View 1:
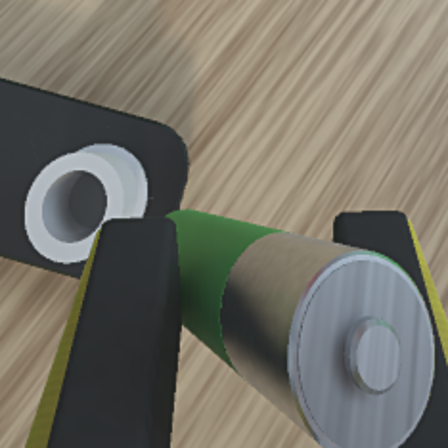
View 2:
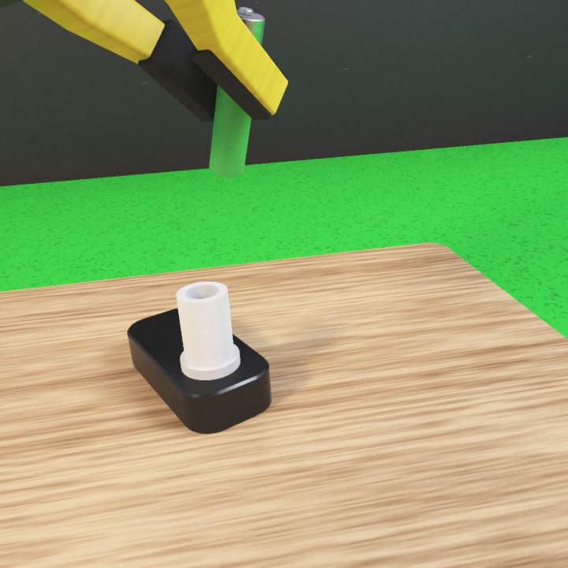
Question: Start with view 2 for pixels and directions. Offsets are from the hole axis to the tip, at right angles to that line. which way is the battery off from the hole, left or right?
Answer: right

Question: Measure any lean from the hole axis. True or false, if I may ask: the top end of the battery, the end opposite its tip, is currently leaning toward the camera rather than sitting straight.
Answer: True

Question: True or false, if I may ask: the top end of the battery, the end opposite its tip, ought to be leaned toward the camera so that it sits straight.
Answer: False

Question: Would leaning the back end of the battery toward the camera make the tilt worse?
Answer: Yes

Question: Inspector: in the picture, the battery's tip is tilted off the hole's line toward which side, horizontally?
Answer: Left

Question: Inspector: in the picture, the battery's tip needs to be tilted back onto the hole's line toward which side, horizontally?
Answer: Right

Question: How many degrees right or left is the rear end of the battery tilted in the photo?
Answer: 11° right.

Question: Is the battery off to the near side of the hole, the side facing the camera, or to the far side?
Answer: near

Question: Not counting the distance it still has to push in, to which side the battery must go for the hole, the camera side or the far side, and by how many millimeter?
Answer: To the far side, 19.1 mm.

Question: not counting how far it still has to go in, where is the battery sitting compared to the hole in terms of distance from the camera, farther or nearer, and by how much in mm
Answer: nearer, 19.1 mm
